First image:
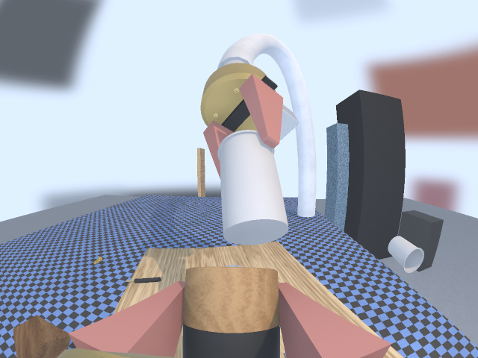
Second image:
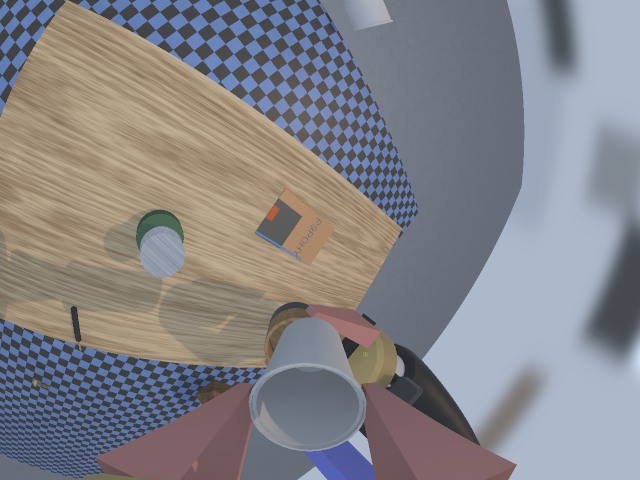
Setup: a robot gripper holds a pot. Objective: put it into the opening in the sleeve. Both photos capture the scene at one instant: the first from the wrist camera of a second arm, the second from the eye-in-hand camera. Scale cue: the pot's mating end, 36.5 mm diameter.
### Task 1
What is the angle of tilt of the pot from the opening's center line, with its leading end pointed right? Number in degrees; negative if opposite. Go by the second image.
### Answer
6
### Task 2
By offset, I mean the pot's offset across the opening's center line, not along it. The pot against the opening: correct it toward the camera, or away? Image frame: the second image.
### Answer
away
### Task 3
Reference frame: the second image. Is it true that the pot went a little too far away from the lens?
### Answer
No
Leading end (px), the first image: (256,234)
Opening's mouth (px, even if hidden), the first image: (231,273)
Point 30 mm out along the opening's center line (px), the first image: (232,219)
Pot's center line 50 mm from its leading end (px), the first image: (248,167)
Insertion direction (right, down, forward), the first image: [0.00, 0.82, -0.57]
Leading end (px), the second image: (310,346)
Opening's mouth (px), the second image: (297,349)
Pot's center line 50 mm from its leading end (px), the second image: (308,391)
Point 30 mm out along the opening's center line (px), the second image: (299,369)
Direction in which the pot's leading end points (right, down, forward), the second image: [-0.02, 0.02, 1.00]
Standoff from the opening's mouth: 21.9 mm
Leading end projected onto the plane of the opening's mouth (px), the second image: (307,333)
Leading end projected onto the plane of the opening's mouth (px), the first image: (257,273)
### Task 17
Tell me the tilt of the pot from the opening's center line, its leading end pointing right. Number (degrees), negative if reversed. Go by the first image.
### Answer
4
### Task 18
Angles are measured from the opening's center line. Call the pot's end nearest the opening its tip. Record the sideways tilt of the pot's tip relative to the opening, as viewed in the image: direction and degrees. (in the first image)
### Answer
Right, 4°
